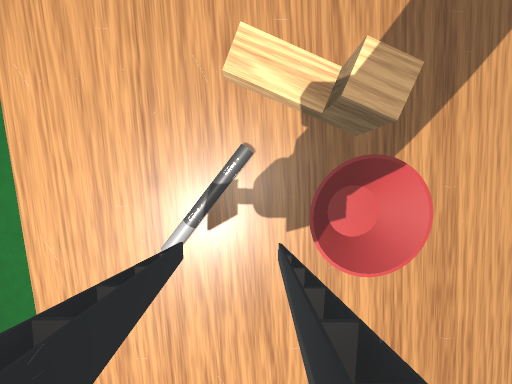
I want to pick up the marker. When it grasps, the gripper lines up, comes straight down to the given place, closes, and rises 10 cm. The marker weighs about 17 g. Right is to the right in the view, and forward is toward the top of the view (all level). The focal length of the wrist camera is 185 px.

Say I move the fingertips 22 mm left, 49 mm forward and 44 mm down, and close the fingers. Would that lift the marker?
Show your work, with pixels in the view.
Open fingertips: (176, 189) and (253, 191)
Their height above the table: 6 mm
Way in: clear.
The fingers overlap it by 11 mm from their tips.
Width at the pads: 30 mm
Once gripped, the pads press on it head-on.
Weight: about 17 g
Center of mass: (206, 201), 15 mm horizontally from the middle of where it's gripped
The pads can hold that.
Answer: Yes

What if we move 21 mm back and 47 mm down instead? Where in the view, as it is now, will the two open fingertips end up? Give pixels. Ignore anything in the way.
(199, 252) and (272, 252)

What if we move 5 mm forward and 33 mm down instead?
(194, 233) and (274, 234)
